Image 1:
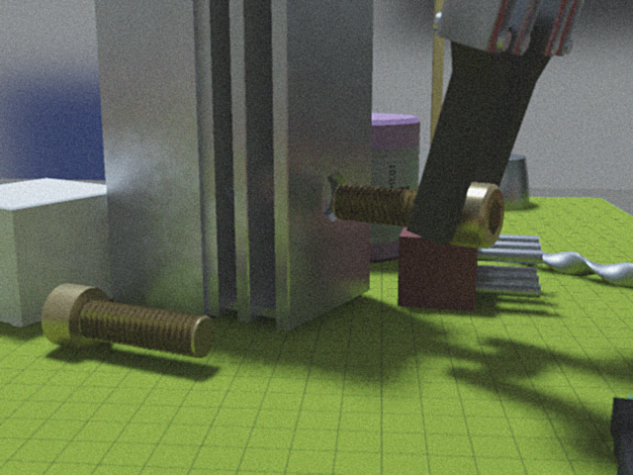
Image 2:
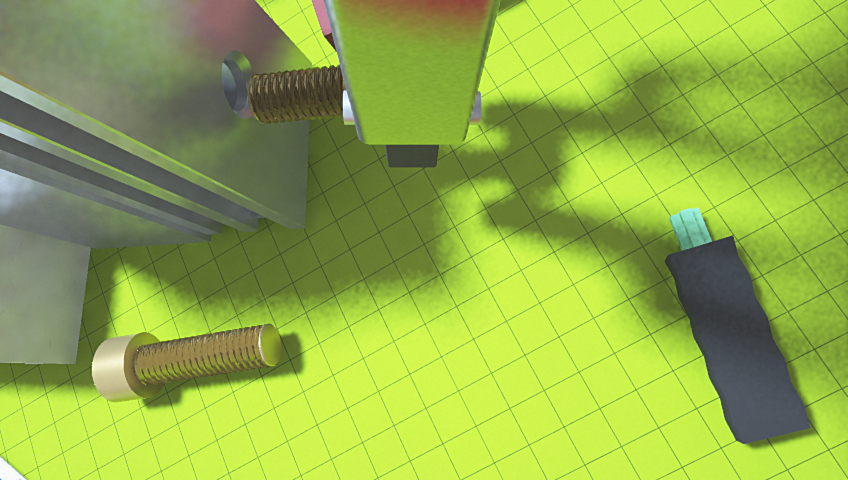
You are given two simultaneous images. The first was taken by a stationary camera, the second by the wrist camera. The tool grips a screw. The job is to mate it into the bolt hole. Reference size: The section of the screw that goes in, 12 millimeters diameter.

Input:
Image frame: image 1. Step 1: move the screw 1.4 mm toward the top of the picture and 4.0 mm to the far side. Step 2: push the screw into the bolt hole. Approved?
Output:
Yes. It's already straight, so go ahead.
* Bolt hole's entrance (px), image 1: [334, 196]
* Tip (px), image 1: [340, 201]
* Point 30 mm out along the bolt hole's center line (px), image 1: [418, 204]
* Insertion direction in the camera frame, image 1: [-0.84, -0.11, 0.52]
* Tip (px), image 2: [259, 99]
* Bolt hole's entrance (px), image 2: [240, 84]
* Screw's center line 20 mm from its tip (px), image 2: [336, 91]
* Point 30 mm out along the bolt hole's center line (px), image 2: [356, 69]
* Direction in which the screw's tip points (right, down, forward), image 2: [-0.96, 0.04, 0.26]
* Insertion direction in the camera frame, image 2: [-0.97, 0.05, 0.26]
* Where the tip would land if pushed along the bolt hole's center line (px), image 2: [240, 101]
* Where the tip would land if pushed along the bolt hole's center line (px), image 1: [327, 200]
